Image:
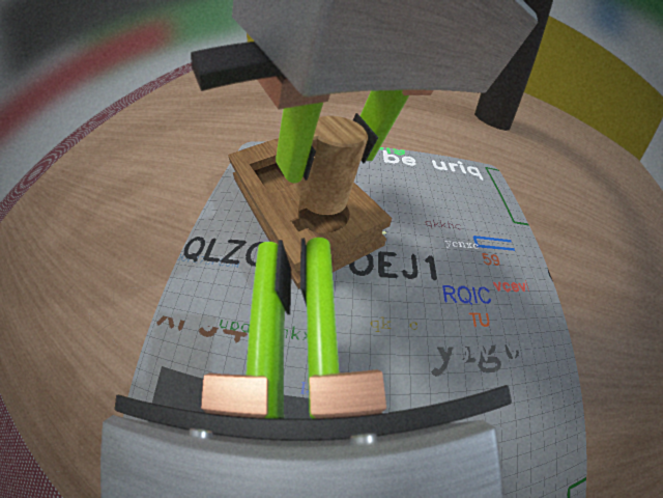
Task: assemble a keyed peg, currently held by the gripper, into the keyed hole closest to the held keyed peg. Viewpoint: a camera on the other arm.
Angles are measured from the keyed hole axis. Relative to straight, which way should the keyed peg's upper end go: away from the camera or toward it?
Its upper end should go away from the camera.

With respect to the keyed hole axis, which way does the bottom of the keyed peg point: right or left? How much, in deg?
8.9 degrees left

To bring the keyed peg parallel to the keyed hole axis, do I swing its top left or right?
left
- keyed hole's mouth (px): [323, 213]
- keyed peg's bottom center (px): [323, 198]
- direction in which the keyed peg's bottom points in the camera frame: [-0.17, 0.57, 0.80]
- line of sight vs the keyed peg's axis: 46.1 degrees
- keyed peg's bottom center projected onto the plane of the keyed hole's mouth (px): [323, 212]
